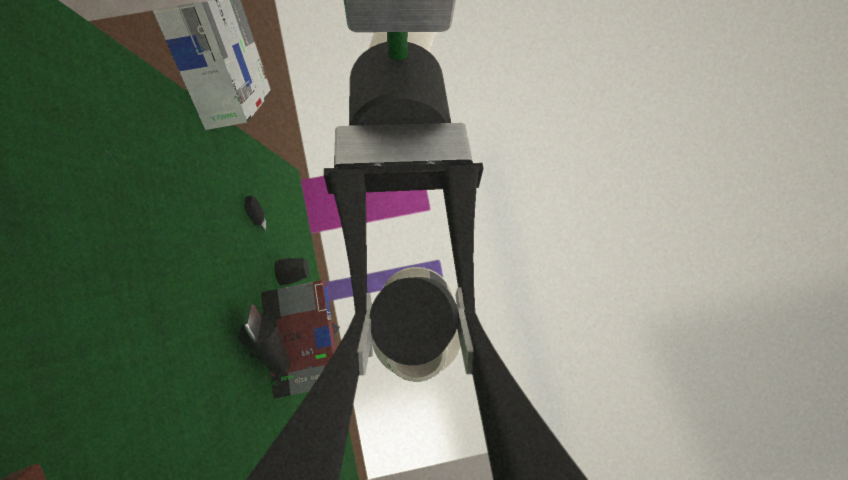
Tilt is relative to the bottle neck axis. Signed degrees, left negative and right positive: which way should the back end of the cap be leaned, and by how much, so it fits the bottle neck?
+12°
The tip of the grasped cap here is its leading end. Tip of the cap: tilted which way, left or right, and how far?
12° to the right
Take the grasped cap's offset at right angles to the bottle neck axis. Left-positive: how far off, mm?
-1.4 mm
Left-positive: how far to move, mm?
1.4 mm
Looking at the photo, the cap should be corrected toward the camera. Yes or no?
No
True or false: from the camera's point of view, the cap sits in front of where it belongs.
True
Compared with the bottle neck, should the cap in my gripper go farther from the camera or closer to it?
It should go farther from the camera.
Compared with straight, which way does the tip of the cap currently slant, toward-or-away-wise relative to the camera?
Away from the camera
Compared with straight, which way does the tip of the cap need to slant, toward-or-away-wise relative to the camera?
Toward the camera
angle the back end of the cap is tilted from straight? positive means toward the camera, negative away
+16°
